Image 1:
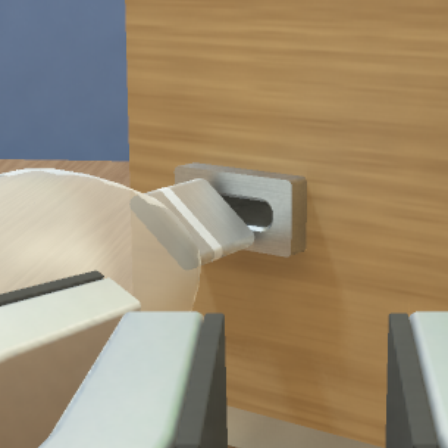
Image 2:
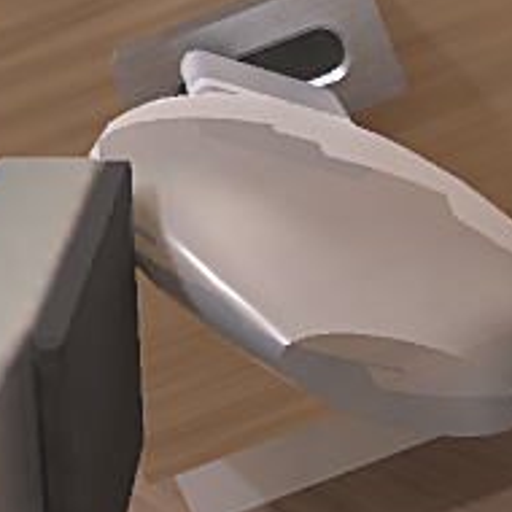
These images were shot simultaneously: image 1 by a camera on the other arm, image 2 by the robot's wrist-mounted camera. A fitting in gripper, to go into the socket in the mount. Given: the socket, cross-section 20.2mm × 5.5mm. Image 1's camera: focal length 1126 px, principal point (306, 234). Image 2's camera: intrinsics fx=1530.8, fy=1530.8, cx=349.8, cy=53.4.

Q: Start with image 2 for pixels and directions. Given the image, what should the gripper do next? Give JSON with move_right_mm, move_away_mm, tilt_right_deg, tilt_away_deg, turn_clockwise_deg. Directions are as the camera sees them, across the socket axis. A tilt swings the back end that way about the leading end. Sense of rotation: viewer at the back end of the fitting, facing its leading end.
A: {"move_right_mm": 0.3, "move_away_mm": -0.1, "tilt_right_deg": -6, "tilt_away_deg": 2, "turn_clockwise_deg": -41}
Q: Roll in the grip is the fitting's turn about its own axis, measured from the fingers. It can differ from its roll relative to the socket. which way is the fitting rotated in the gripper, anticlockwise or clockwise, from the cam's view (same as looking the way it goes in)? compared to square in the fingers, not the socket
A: clockwise
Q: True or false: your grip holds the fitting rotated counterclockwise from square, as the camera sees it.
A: False
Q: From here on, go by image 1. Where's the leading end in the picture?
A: (225, 211)
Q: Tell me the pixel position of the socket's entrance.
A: (231, 210)
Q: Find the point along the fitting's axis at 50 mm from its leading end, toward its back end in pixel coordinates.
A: (69, 263)
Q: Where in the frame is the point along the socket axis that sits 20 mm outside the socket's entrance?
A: (168, 227)
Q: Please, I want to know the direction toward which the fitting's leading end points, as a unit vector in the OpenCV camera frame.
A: [0.47, -0.19, 0.86]
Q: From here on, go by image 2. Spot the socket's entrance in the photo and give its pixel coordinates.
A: (260, 77)
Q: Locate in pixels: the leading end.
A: (258, 82)
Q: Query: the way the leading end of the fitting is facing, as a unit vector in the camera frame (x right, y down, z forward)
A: [-0.18, -0.24, 0.95]
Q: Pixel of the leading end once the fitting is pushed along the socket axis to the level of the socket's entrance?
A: (258, 78)
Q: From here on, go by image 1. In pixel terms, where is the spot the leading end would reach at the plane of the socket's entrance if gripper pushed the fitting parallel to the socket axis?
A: (230, 210)
